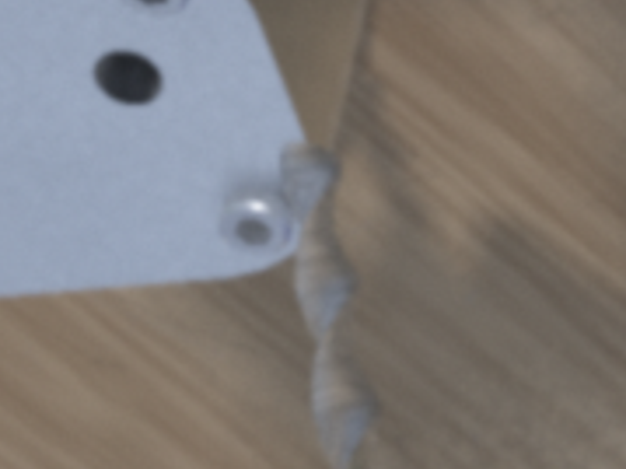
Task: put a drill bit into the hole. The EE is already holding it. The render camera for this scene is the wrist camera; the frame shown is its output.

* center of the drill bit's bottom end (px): (309, 154)
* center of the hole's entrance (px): (128, 78)
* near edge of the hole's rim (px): (134, 52)
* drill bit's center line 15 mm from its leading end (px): (333, 316)
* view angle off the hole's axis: 43.4 degrees
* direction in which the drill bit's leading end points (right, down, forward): [-0.02, -0.56, 0.83]
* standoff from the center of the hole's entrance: 2 mm
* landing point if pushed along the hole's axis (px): (313, 135)
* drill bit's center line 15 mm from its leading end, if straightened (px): (268, 321)

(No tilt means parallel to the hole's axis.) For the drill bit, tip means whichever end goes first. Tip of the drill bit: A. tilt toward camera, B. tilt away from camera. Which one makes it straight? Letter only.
A

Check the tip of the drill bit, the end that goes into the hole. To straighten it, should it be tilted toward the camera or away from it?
Toward the camera

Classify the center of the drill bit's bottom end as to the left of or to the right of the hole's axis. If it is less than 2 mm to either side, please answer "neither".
right

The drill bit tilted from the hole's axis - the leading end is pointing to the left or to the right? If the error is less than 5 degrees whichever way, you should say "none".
left

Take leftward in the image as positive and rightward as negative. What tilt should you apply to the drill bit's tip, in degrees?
-14.1°
